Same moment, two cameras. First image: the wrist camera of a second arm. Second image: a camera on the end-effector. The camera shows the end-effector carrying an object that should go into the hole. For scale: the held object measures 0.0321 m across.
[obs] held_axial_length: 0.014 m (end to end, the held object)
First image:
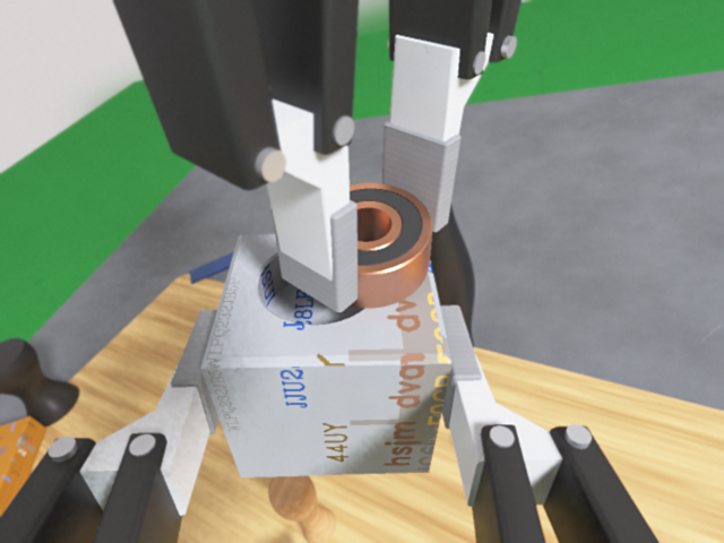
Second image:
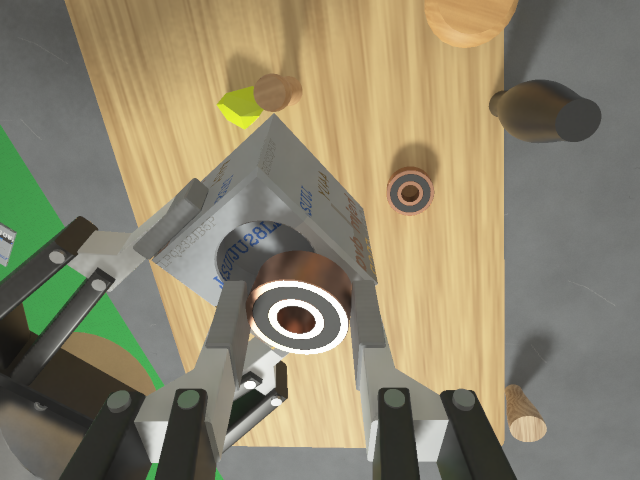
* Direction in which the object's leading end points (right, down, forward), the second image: [0.15, -0.58, 0.80]
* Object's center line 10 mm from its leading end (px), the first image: (368,234)
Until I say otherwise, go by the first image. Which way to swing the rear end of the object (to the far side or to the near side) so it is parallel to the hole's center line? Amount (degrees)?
Far side, 9°
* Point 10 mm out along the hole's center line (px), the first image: (316,249)
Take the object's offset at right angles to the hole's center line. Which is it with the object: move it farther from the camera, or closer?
Move it closer to the camera, 4 mm.
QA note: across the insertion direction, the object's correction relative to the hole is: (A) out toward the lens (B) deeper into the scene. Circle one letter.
A
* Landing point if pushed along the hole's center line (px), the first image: (369,268)
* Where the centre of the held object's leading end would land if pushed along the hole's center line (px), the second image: (304,284)
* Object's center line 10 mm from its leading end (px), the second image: (298,311)
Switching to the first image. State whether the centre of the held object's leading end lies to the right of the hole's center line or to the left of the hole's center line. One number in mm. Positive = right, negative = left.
14
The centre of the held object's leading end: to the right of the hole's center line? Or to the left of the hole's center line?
Right
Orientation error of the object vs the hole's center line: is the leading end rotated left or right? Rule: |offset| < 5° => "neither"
neither
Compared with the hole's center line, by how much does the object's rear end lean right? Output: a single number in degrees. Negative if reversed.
-4
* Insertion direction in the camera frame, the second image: [-0.01, -0.55, 0.84]
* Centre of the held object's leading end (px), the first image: (369,260)
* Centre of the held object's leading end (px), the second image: (304,289)
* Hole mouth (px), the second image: (266,265)
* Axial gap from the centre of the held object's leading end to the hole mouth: 3 mm
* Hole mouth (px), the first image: (318,278)
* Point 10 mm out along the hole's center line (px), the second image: (263,284)
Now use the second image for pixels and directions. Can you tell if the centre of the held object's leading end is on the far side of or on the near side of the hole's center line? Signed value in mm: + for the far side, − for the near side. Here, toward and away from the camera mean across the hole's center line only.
6
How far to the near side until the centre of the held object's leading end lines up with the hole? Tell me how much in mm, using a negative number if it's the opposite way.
6
